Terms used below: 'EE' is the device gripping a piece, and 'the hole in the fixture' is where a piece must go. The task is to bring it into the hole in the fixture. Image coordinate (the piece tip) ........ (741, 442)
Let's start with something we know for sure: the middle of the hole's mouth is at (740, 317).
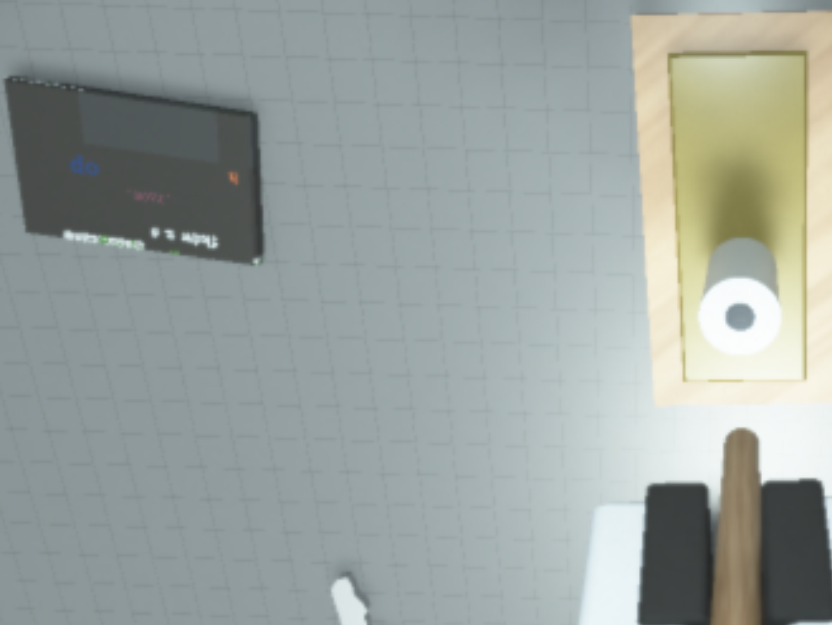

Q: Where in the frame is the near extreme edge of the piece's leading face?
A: (742, 428)
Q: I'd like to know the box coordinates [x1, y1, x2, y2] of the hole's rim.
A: [724, 302, 755, 331]
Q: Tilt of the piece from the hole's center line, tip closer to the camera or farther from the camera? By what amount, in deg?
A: 3° farther
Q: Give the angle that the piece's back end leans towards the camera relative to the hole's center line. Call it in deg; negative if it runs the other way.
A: 3
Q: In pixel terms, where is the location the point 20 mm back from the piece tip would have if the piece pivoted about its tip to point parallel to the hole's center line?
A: (739, 516)
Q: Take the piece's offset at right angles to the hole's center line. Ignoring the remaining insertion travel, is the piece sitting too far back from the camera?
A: Yes.
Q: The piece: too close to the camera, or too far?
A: Too far
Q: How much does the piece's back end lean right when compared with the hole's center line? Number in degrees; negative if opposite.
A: 0
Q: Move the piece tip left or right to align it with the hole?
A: left
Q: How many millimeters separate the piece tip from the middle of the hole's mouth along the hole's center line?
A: 39.8 mm
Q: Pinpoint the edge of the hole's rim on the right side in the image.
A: (755, 317)
